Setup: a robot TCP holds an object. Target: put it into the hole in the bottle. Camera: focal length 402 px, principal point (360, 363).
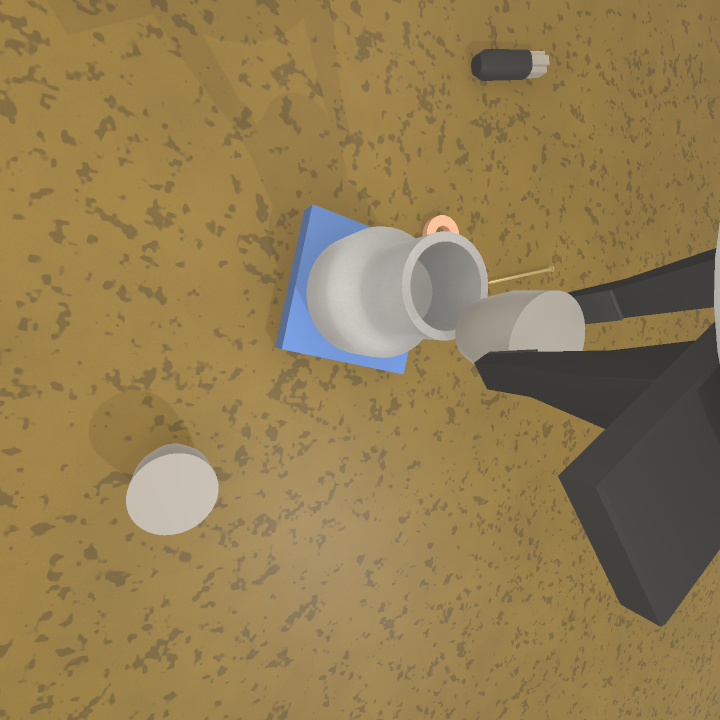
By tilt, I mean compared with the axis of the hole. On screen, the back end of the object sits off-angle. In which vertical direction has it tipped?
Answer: Down

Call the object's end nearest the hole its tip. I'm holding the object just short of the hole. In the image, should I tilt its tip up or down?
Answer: Down

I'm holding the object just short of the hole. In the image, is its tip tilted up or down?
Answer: Up

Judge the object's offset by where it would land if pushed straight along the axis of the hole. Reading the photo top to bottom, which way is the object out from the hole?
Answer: Toward the bottom

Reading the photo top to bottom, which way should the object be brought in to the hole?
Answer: Toward the top

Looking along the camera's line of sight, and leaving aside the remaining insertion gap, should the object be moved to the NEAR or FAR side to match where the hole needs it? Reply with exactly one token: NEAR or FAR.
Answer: NEAR

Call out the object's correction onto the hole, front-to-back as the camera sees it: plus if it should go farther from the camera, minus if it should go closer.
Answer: -14.0 mm

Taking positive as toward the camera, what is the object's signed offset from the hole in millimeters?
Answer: -14.0 mm
